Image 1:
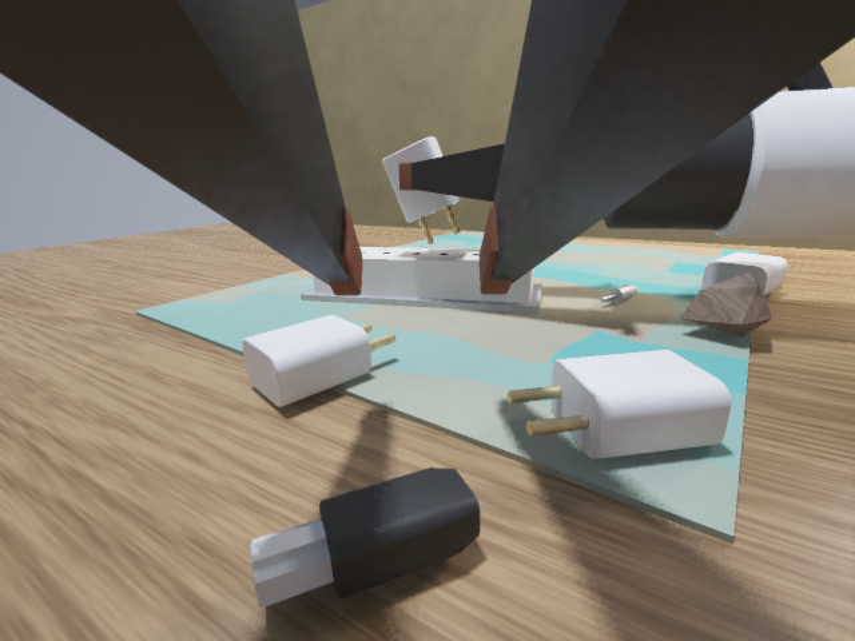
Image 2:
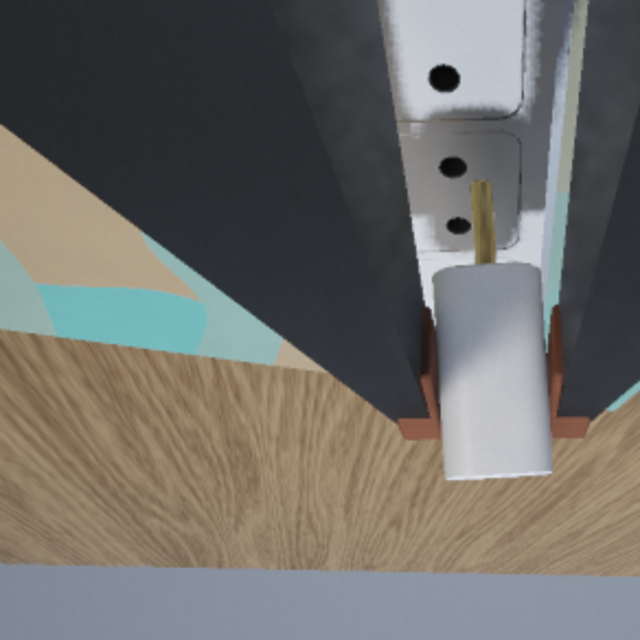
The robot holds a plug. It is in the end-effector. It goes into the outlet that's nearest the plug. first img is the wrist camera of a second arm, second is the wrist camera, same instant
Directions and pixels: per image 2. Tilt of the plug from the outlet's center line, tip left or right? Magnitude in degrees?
left, 2 degrees

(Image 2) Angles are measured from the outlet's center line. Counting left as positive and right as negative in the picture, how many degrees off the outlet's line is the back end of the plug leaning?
-2°

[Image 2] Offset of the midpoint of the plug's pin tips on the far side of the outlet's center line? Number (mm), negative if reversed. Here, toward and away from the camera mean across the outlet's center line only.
-11.7

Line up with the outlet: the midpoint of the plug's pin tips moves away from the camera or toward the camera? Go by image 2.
away

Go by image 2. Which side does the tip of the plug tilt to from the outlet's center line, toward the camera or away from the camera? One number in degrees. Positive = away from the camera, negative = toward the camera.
-21

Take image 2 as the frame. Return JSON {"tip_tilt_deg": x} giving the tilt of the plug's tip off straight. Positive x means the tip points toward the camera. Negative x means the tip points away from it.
{"tip_tilt_deg": 21}
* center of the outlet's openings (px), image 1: (430, 253)
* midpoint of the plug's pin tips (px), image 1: (444, 238)
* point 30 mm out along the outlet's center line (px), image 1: (429, 208)
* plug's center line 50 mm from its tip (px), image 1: (414, 163)
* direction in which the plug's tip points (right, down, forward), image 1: [0.38, 0.89, 0.24]
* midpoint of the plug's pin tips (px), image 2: (481, 201)
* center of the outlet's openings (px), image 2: (456, 198)
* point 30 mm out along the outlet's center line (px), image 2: (457, 306)
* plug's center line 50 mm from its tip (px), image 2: (496, 432)
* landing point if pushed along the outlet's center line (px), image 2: (480, 159)
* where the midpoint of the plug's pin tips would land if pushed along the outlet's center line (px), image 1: (444, 255)

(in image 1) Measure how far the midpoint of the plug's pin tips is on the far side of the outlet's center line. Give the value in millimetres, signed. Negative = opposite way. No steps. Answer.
-9.0
